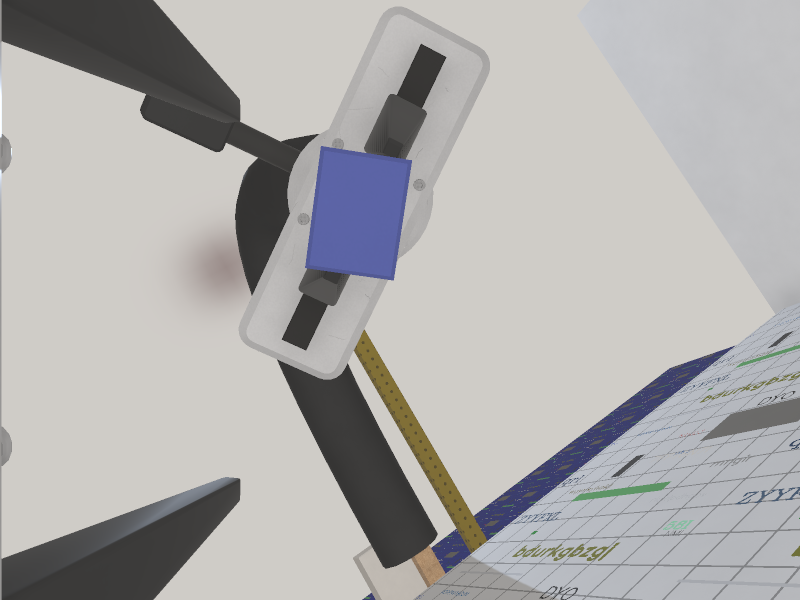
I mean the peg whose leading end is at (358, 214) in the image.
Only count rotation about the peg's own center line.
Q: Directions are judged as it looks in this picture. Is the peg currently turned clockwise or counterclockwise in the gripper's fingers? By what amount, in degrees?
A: 17 degrees counterclockwise
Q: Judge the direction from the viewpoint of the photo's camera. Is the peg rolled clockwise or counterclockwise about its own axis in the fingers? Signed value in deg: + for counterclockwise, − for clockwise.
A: +17
